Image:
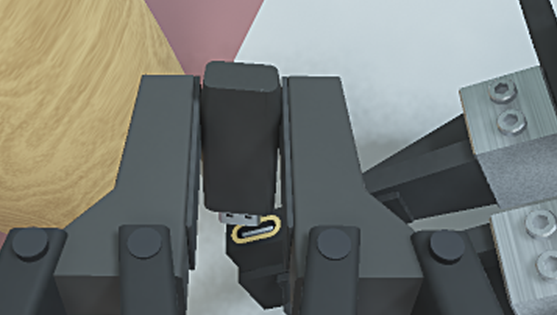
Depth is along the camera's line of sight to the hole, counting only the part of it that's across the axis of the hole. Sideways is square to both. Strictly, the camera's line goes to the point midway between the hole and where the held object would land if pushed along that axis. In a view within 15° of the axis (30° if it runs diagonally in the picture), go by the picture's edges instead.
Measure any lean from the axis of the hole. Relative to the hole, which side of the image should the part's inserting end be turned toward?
Right
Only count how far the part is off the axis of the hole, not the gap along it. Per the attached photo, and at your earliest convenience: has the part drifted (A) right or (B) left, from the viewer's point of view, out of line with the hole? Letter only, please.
B
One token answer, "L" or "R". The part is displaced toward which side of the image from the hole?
L
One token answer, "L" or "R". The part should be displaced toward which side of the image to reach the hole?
R
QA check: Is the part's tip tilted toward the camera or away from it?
The tip is tilted 15° away from the camera.
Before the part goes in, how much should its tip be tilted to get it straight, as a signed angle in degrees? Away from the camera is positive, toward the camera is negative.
-15°
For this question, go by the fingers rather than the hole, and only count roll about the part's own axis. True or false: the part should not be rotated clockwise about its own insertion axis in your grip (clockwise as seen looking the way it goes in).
True
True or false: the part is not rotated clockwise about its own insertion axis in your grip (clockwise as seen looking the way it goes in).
False
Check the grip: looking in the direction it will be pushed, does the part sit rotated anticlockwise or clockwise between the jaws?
It sits rotated clockwise between the jaws.
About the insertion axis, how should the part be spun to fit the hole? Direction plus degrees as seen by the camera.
CCW 5°
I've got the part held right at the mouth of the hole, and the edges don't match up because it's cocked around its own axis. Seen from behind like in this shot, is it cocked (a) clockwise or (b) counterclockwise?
a
